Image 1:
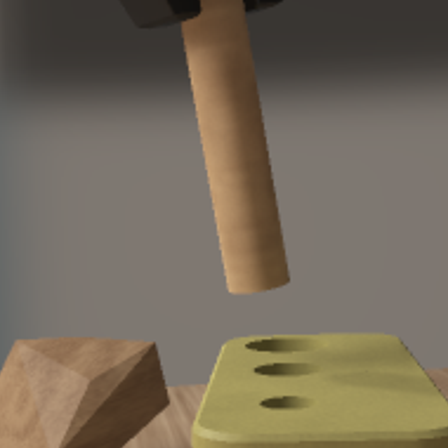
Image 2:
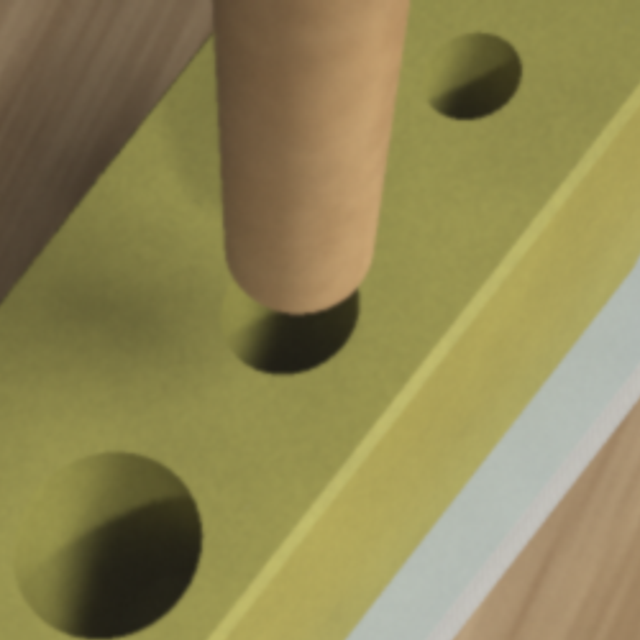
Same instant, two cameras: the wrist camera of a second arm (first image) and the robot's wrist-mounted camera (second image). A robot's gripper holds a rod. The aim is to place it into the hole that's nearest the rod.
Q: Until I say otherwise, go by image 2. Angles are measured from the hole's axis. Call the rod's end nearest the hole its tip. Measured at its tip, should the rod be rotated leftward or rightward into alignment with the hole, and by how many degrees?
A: Rightward, 9°
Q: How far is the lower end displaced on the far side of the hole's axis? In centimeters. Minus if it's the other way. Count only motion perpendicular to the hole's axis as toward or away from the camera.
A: -0.49
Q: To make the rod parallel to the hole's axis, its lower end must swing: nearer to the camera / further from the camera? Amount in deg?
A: Nearer, 2°
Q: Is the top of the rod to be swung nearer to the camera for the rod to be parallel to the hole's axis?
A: No
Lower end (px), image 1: [259, 285]
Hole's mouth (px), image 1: [287, 369]
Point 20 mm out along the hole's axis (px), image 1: [284, 272]
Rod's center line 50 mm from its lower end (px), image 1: [216, 42]
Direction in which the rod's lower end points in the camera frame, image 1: [0.17, 0.97, 0.14]
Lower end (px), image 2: [298, 245]
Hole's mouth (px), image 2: [289, 309]
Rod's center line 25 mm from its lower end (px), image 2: [308, 28]
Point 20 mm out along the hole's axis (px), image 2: [255, 187]
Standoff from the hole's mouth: 1.74 cm
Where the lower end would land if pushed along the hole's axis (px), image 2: [323, 344]
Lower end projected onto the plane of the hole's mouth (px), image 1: [262, 368]
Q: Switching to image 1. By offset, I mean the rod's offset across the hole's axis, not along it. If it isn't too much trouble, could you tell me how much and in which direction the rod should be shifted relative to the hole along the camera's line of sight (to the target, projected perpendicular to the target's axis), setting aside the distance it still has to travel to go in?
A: 1.3 mm toward the camera
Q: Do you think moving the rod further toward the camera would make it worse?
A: No
